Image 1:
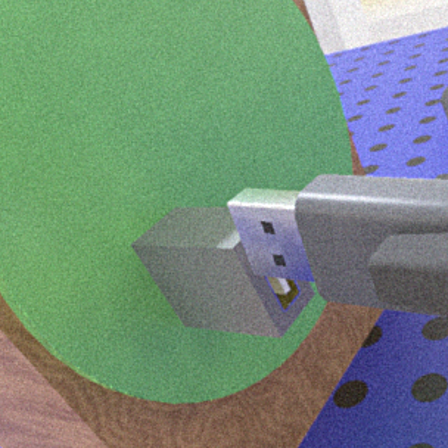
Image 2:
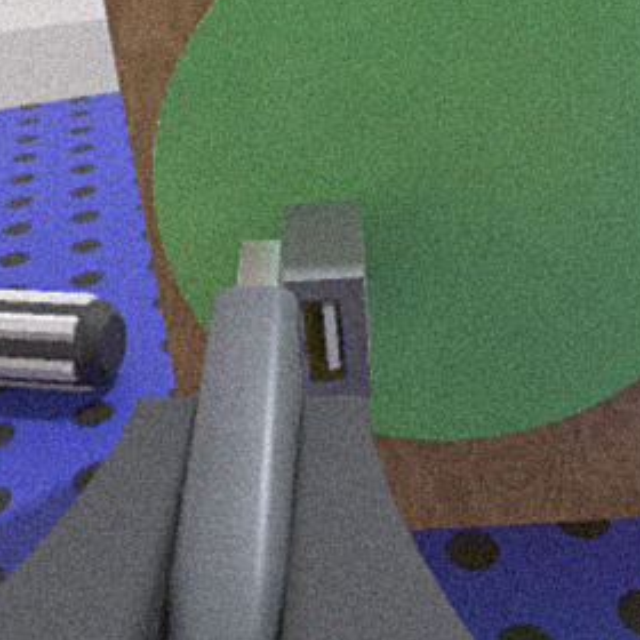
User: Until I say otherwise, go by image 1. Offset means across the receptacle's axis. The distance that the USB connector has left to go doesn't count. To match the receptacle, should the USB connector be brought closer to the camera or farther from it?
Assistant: Farther

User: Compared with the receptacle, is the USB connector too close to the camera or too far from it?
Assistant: Too close

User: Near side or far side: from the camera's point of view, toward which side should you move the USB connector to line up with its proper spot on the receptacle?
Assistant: Far side

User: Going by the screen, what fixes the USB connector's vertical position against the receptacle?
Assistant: Bring it lower

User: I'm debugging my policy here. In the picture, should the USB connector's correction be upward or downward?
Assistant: Downward

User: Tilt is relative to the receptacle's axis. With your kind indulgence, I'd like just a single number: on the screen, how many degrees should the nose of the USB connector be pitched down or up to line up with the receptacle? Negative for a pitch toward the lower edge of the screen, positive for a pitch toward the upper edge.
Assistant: -3.1°

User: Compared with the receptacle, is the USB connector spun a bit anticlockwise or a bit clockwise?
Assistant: clockwise

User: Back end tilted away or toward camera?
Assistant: away

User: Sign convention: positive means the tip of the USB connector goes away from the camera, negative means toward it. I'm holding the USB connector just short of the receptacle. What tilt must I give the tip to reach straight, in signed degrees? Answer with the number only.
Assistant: 4.0
